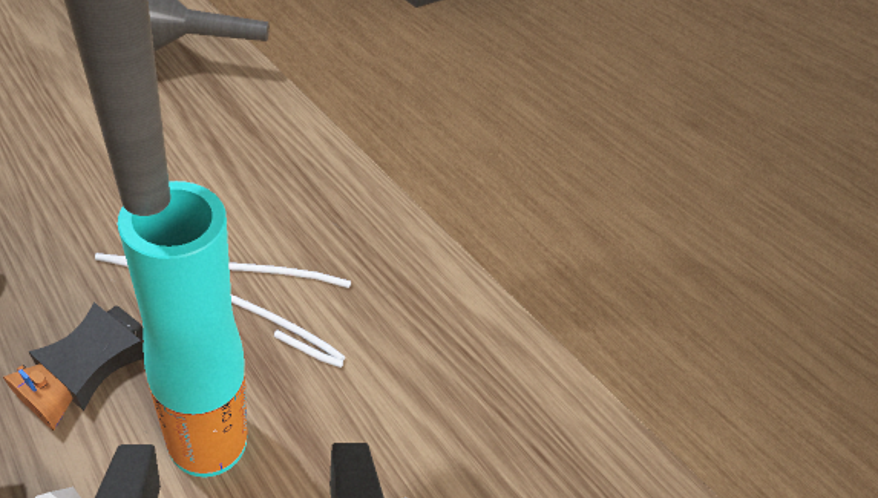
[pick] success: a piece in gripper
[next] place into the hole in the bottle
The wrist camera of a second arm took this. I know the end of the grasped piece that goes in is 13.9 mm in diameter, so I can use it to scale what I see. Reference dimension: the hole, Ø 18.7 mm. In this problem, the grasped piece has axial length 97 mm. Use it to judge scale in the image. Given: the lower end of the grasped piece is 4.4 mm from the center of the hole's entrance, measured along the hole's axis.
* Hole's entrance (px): (172, 216)
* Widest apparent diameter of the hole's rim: 81 px
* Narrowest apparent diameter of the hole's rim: 56 px
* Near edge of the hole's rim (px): (177, 245)
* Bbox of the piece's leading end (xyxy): [121, 182, 170, 215]
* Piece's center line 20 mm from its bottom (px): (132, 127)
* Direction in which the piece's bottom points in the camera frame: [-0.05, 0.61, 0.79]
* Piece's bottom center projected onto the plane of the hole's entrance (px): (149, 212)

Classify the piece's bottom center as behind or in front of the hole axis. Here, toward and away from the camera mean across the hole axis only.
Behind

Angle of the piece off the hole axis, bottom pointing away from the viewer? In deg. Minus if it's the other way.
0

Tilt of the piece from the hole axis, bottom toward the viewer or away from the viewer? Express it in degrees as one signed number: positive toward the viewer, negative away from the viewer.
0

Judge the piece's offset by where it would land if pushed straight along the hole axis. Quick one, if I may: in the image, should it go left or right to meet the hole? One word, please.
right
